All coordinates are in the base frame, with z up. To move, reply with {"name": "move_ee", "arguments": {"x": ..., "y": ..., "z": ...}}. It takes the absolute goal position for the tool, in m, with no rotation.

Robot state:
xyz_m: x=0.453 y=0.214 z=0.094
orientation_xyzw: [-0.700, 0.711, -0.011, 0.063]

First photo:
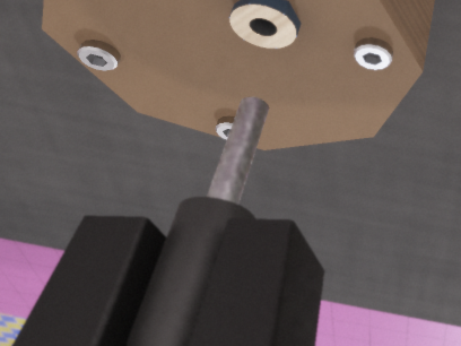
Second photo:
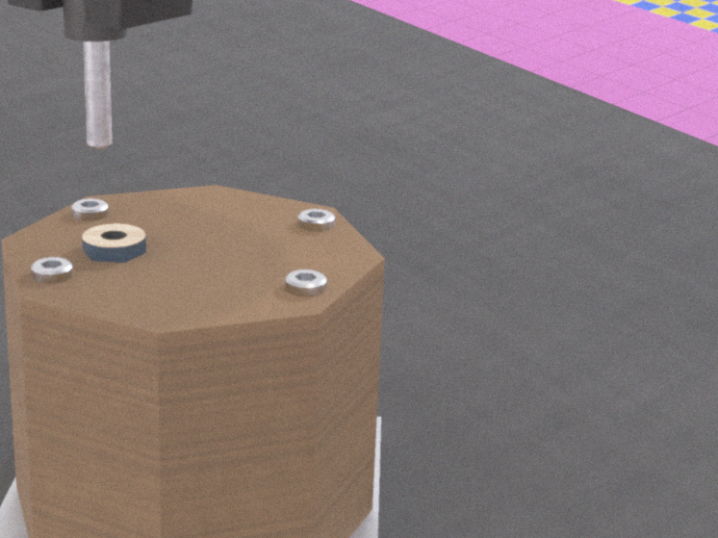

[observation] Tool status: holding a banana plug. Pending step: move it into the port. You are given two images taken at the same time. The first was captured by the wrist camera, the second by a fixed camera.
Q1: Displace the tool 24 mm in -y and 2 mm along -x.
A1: {"name": "move_ee", "arguments": {"x": 0.451, "y": 0.190, "z": 0.094}}

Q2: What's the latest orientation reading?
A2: [-0.700, 0.711, -0.011, 0.063]
